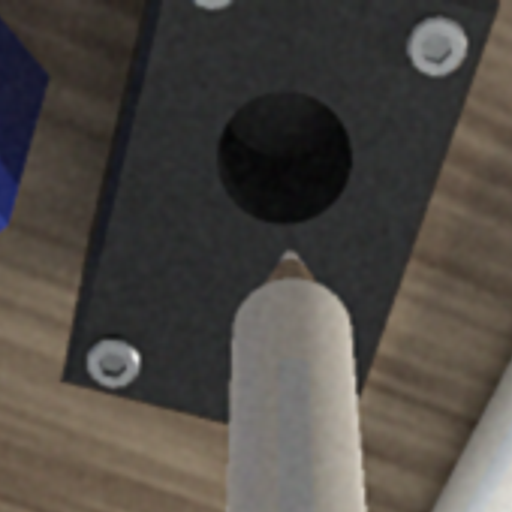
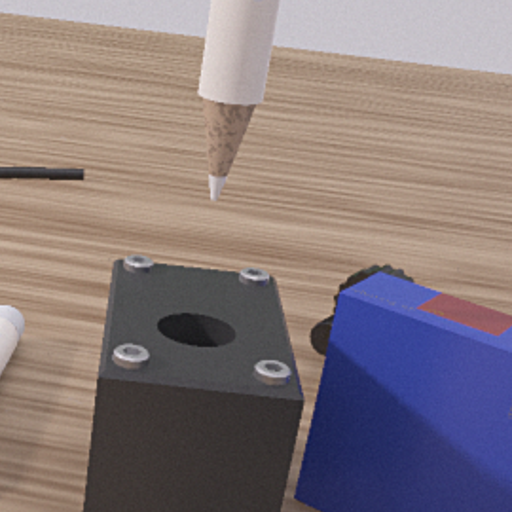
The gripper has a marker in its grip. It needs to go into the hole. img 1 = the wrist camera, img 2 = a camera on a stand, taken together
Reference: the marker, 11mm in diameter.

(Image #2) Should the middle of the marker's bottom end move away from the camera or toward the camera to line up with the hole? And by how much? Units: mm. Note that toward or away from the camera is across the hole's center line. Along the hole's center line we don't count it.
0 mm
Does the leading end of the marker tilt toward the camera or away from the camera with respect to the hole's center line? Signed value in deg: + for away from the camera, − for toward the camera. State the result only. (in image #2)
1
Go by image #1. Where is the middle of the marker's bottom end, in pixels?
[290, 256]
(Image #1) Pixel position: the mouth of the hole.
[284, 159]
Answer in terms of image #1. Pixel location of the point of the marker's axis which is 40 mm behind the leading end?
[294, 447]
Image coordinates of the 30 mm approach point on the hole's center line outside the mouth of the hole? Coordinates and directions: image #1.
[286, 271]
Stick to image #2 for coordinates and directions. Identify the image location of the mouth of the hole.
[196, 329]
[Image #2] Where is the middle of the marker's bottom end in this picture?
[214, 199]
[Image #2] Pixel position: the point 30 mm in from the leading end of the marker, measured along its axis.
[241, 24]
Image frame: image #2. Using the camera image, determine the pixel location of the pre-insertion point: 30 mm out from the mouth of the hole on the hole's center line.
[220, 175]
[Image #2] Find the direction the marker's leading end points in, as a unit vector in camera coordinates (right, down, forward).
[-0.09, 0.87, 0.49]
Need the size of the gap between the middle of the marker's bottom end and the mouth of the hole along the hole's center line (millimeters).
26 mm
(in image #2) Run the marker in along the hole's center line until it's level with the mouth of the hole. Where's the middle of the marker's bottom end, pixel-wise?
[194, 329]
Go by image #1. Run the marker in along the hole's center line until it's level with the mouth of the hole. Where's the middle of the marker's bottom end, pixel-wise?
[288, 162]
